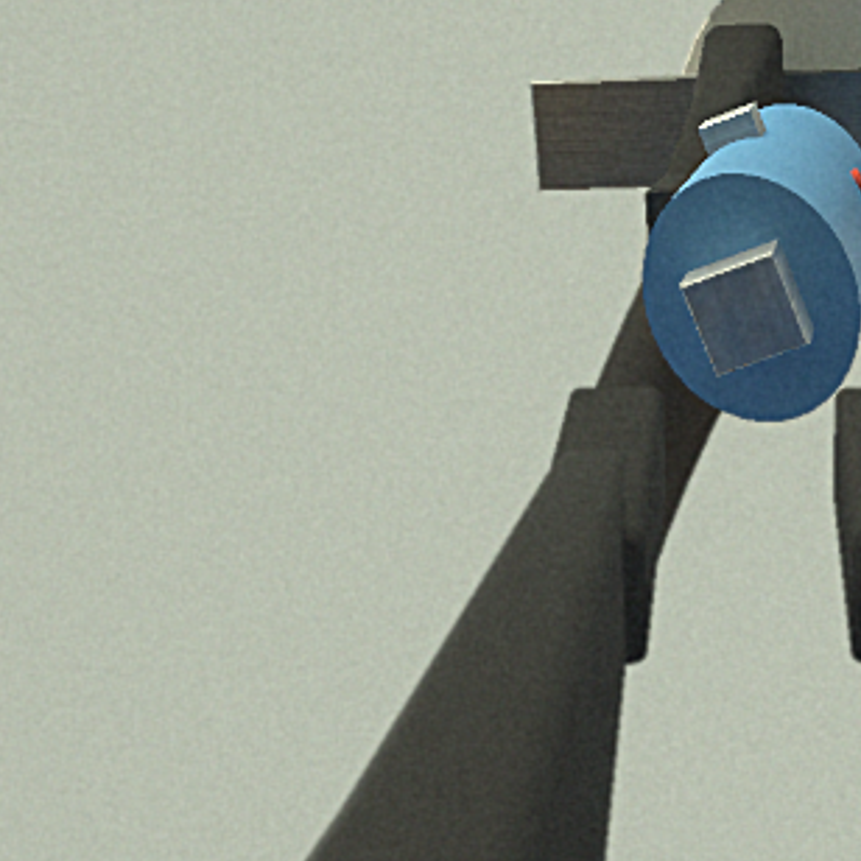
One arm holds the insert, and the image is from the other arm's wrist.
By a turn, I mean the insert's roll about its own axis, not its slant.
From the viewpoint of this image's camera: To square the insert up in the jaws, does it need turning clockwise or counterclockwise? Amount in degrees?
Clockwise, 19 degrees
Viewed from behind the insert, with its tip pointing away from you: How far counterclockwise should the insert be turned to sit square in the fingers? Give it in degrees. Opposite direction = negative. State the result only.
19
